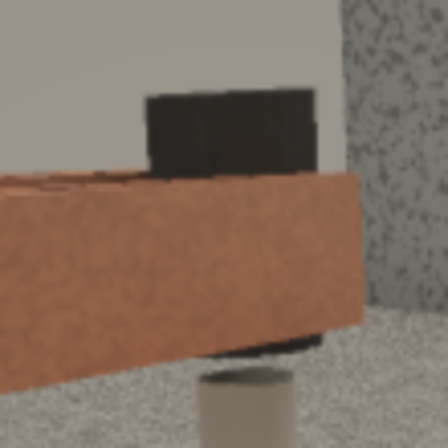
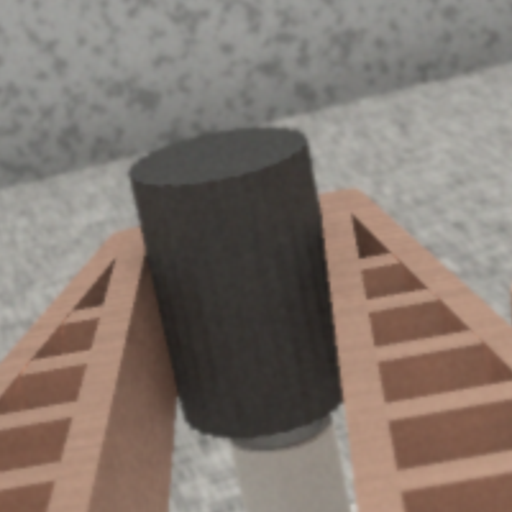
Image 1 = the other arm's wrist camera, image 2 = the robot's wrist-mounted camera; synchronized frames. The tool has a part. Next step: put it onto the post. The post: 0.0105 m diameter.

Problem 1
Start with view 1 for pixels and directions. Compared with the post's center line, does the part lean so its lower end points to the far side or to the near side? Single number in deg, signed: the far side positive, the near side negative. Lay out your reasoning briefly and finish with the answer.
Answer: If it were straight, the part would be seen about 81° from end-on
It's seen about 81° from end-on
Its top leans 81 - 81 = 0°
Final answer: 0

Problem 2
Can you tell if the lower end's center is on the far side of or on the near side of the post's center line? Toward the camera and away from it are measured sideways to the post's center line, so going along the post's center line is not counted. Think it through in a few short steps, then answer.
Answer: View 1: lower end at (241, 345), post at (245, 375)
View 2: lower end at (267, 399), post at (280, 426)
Let g be the gap along the axis, d the offset away from view 1's camera, and s the offset to the right in view 1
s ≈ -0.2 mm
In view 1 it looks 3.1 mm out along the axis: 0.98 g + 0.17 d = 3.1
In view 2 it looks -0.7 mm across the axis (right is positive): -0.9 d + 0.43 s = -0.7
Solving: g = 3.0 mm, d = 0.7 mm
Final answer: Far side

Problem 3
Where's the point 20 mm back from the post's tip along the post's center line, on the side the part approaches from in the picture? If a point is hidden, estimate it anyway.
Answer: (234, 177)

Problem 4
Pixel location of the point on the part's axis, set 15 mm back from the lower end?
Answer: (234, 196)

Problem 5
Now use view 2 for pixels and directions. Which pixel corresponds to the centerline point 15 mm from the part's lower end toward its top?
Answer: (238, 256)

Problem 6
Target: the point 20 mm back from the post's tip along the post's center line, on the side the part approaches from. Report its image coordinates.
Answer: (241, 236)

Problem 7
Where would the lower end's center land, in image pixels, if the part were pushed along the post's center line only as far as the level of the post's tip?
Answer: (273, 427)

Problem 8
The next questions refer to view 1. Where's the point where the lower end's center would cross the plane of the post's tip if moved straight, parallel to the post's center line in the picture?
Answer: (243, 374)

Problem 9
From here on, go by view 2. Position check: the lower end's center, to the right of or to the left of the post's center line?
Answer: Left

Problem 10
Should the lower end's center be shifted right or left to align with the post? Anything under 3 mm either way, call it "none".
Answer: none
